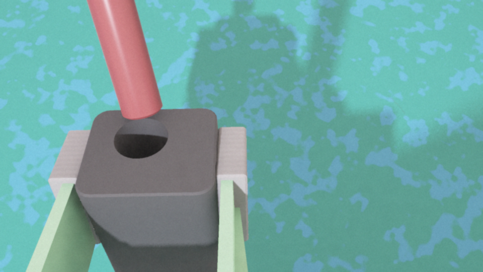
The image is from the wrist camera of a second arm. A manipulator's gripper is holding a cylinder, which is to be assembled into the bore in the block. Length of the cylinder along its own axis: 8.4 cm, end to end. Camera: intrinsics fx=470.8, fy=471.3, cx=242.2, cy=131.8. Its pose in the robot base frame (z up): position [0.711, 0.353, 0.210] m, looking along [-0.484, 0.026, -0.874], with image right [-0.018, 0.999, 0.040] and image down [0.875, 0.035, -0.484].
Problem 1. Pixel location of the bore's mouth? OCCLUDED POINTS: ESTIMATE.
(141, 137)

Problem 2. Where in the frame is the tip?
(143, 112)

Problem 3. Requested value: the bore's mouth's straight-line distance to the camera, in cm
12.1 cm

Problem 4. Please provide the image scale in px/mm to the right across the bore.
4.1

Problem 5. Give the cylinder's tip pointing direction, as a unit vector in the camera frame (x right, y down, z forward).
[0.17, 0.89, 0.42]

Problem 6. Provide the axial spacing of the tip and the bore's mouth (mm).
1.9 mm

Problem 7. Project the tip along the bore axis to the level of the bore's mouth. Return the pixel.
(144, 117)

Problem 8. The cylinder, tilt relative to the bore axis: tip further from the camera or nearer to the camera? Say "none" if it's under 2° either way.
Nearer

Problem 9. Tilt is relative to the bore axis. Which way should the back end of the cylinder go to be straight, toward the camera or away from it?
Toward the camera, by 23°.

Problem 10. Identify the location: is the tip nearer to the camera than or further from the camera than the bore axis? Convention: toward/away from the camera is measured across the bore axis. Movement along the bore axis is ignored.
Further

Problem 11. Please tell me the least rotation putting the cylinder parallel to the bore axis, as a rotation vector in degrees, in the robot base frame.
[-9, 21, -1]

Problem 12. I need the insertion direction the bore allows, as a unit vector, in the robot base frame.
[0.24, 0.06, -0.97]

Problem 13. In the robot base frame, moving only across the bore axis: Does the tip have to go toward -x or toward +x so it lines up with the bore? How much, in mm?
+x, 7.0 mm

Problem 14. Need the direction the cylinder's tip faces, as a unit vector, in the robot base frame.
[0.57, 0.22, -0.79]

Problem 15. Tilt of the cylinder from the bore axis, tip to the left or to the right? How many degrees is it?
Right, 2°
